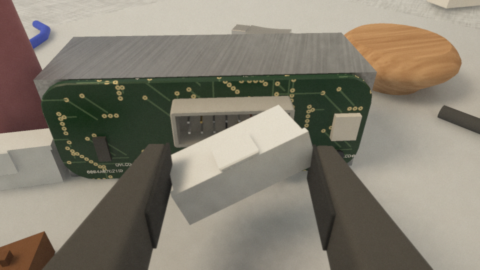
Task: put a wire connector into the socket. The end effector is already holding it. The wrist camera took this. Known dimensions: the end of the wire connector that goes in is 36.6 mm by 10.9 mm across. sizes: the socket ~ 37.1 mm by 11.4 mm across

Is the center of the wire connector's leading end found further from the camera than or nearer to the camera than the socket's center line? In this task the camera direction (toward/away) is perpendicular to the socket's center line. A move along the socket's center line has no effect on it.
Nearer
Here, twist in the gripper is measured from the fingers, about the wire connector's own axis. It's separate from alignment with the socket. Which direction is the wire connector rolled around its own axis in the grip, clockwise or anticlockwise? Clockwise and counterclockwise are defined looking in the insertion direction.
Anticlockwise
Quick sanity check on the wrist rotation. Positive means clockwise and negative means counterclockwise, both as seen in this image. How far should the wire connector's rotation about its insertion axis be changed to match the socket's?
19°
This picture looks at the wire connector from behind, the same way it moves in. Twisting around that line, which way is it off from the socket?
Counterclockwise.
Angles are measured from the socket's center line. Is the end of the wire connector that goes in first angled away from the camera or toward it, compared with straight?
away
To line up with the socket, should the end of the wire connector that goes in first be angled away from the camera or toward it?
toward
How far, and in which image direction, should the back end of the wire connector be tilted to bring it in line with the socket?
13° to the left
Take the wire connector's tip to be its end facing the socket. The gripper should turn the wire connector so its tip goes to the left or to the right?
So the tip goes to the right.
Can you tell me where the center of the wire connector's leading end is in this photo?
(229, 143)
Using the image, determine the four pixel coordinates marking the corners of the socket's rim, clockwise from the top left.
(174, 116), (290, 112), (287, 140), (178, 144)
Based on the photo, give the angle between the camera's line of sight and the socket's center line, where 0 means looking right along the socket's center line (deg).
35°
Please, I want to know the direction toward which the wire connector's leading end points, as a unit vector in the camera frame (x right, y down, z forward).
[-0.29, -0.48, 0.83]
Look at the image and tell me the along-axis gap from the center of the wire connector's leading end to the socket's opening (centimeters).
1.0 cm
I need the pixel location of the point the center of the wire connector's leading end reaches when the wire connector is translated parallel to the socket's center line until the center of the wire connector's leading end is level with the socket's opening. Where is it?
(228, 125)
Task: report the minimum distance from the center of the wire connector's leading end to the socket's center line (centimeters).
0.2 cm
